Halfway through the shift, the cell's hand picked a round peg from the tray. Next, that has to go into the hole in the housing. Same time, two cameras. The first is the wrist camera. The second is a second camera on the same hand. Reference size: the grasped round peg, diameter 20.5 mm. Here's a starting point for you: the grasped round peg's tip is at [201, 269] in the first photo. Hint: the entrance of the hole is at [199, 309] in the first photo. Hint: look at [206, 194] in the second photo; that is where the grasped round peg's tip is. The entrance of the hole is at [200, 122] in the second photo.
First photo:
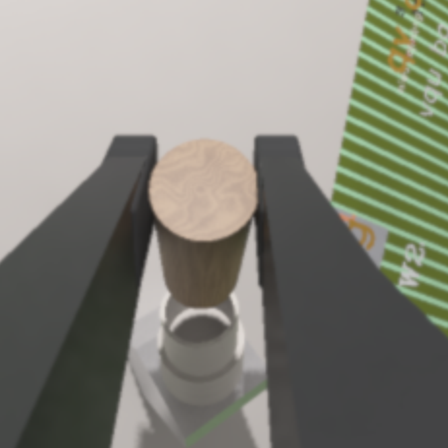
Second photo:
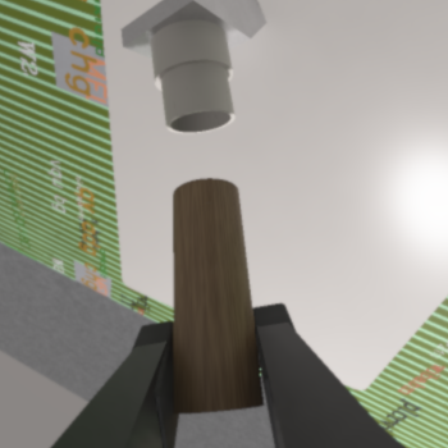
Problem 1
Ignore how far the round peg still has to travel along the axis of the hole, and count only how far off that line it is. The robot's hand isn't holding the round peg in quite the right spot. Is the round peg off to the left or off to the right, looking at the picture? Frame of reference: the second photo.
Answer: It's off to the left.
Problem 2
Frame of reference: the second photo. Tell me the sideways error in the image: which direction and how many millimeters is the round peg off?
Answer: Left, 1.8 mm
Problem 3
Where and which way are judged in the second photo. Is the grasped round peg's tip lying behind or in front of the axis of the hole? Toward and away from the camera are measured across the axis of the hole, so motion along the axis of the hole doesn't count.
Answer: in front
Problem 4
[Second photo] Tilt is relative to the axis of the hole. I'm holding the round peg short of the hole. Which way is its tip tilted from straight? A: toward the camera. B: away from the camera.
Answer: B
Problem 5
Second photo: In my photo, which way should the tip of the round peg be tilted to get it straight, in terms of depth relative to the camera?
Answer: Toward the camera
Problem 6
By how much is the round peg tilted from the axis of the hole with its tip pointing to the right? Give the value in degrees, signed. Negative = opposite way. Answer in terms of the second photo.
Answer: 4
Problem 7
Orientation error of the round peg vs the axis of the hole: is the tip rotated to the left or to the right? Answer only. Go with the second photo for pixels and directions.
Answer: right
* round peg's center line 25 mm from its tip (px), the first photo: [202, 237]
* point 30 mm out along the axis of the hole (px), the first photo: [195, 245]
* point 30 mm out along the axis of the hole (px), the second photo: [214, 211]
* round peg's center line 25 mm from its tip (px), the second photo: [211, 277]
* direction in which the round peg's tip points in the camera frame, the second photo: [-0.07, -0.82, 0.57]
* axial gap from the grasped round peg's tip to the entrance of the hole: 24.6 mm
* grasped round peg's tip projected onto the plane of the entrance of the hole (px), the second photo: [195, 120]
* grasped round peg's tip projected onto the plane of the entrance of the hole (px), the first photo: [204, 320]
